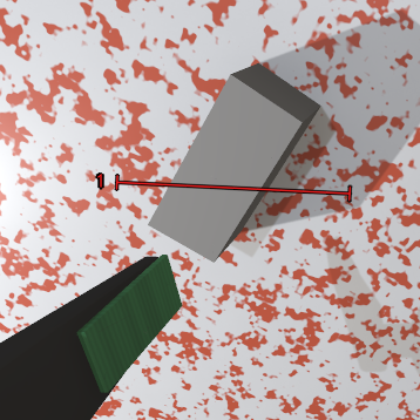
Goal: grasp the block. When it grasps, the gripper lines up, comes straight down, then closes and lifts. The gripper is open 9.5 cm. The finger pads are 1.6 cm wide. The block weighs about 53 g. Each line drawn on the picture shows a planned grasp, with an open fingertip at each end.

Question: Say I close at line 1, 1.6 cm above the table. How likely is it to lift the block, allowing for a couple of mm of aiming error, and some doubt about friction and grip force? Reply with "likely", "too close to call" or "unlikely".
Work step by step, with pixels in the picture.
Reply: Open fingertips: (117, 182) and (349, 193)
Way in: clear.
The fingers overlap it by 1.2 cm from their tips.
Width at the pads: 4.1 cm
Once gripped, the pads press on it about 5° from head-on.
Weight: about 53 g
Center of mass: (236, 164), 1.1 cm horizontally from the middle of where it's gripped
The pads can hold that.
Answer: likely
